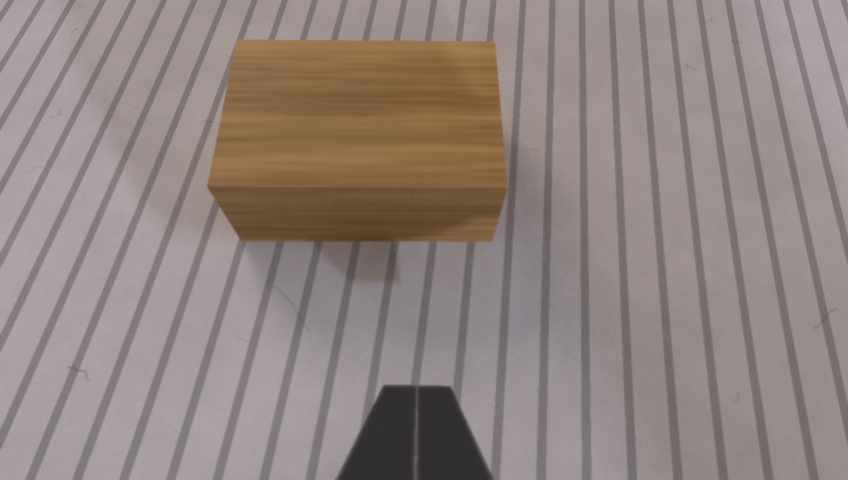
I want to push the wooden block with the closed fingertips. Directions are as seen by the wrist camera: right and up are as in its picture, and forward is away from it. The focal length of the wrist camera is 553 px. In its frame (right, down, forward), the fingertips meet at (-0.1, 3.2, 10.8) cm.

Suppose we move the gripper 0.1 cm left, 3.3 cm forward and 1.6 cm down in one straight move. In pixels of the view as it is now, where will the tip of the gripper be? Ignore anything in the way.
(416, 428)

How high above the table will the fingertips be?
-1.3 cm

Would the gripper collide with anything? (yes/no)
yes

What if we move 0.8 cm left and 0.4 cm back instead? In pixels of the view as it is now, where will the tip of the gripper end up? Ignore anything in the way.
(376, 407)

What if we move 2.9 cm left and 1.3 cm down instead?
(268, 466)

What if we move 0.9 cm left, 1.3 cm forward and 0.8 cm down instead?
(374, 421)

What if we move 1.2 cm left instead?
(357, 402)
